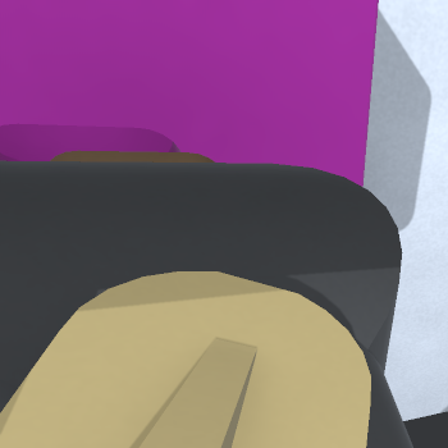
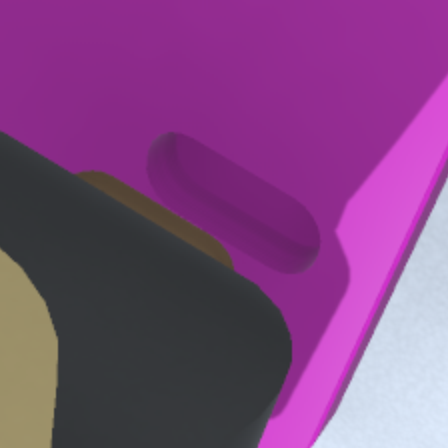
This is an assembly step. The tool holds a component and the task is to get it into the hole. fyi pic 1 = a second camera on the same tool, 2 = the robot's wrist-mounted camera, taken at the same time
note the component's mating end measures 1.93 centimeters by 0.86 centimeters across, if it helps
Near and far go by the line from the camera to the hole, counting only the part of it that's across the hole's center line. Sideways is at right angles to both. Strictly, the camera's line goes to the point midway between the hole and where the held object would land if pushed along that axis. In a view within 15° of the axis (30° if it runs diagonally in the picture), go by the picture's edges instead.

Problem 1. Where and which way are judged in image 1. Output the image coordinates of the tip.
[141, 180]
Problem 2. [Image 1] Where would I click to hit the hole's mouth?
[90, 160]
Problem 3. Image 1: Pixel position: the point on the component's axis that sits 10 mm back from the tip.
[163, 236]
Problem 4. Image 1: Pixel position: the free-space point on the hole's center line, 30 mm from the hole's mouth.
[150, 338]
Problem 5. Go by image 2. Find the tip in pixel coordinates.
[154, 236]
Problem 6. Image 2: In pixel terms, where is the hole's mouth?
[232, 205]
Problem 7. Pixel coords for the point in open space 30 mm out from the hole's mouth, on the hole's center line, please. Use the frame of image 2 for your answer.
[59, 368]
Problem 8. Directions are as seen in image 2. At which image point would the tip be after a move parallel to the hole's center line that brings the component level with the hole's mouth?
[191, 204]
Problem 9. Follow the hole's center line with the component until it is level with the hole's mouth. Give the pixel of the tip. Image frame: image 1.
[127, 142]
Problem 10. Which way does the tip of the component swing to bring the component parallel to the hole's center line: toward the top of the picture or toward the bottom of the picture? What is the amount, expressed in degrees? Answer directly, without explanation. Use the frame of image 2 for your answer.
Up, 0.3°
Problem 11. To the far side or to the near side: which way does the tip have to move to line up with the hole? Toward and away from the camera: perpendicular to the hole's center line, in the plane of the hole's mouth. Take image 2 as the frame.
Near side
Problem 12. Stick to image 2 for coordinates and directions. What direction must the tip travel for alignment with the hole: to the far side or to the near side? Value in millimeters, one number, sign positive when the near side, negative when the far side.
4.3
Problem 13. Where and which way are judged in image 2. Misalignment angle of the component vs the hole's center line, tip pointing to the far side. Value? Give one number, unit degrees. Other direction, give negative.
-0.5
